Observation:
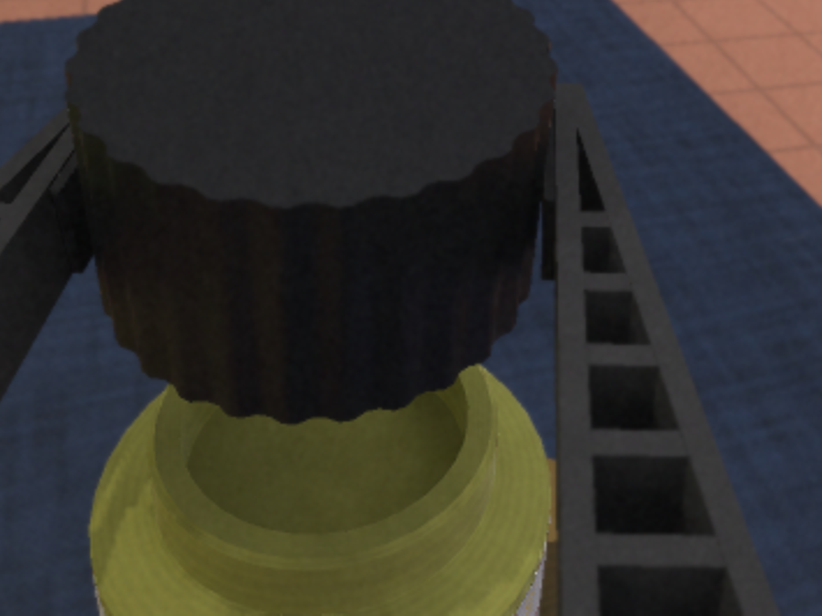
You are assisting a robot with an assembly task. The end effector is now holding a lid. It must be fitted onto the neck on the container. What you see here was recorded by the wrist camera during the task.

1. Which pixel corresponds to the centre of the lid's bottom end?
(325, 250)

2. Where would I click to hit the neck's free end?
(327, 412)

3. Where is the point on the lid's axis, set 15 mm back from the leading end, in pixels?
(323, 153)

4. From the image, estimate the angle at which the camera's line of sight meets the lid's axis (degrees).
47

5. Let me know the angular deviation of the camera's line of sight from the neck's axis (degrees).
44

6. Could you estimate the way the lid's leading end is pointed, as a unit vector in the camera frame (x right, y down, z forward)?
[-0.09, 0.84, 0.54]

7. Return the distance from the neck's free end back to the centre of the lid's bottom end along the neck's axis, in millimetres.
26.7

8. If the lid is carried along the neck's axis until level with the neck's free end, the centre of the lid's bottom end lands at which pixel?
(328, 409)

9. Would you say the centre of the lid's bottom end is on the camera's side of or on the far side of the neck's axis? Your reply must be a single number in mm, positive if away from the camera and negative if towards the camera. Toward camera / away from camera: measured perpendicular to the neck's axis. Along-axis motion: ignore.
0.5

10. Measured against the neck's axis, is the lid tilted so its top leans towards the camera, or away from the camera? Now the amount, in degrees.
5° towards

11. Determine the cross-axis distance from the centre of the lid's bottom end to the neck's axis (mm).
0.5
